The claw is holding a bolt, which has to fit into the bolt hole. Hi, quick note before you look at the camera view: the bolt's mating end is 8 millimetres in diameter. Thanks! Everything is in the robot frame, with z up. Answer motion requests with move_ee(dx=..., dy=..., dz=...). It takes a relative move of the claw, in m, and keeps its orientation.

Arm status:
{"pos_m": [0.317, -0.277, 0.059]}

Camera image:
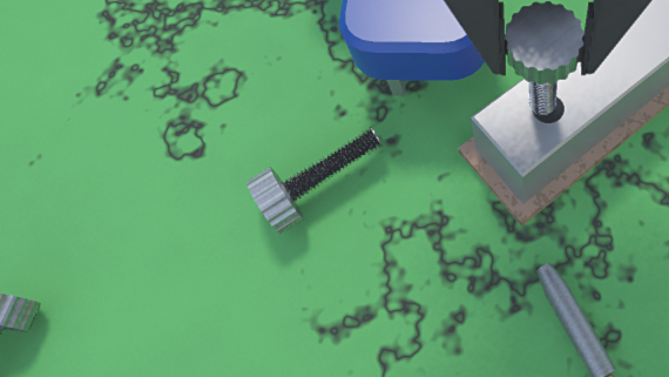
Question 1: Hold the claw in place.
move_ee(dx=0.000, dy=0.000, dz=0.000)
